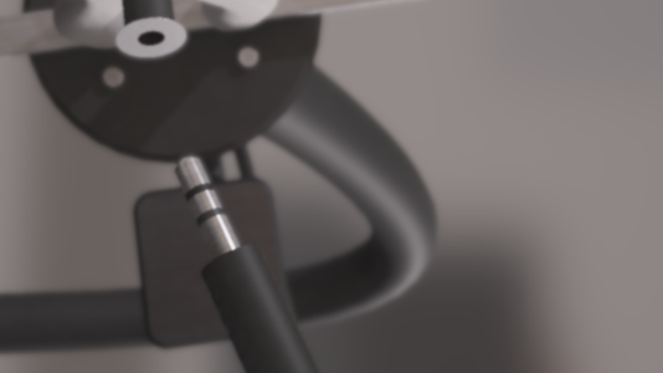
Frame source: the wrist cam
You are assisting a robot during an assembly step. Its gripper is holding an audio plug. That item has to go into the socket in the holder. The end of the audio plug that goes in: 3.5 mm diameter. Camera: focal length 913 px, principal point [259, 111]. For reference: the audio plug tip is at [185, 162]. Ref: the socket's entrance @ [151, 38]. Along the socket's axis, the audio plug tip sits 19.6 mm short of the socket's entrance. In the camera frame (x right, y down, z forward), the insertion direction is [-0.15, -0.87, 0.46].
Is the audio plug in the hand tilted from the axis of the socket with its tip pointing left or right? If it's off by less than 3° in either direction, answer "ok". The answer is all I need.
Left
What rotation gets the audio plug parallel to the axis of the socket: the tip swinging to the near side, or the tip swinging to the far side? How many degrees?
1° to the far side
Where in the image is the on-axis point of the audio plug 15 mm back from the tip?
[233, 267]
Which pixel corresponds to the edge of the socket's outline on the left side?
[137, 39]
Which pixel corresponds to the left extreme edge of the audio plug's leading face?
[176, 165]
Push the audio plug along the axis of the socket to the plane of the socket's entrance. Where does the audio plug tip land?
[168, 32]
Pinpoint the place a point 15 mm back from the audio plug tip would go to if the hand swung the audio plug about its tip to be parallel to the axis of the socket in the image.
[199, 276]
